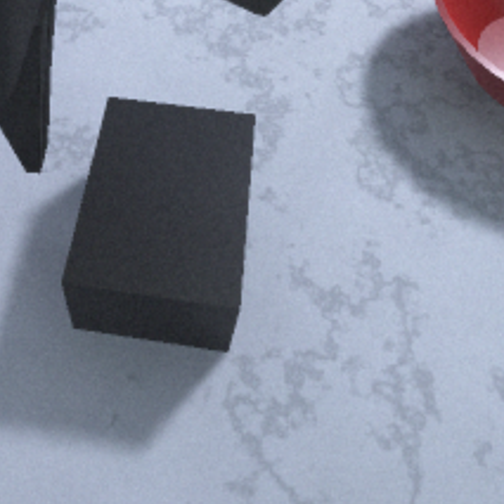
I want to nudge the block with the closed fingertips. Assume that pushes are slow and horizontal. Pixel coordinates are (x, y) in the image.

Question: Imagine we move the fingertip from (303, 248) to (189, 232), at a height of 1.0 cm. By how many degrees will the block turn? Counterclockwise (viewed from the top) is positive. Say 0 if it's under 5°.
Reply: 0
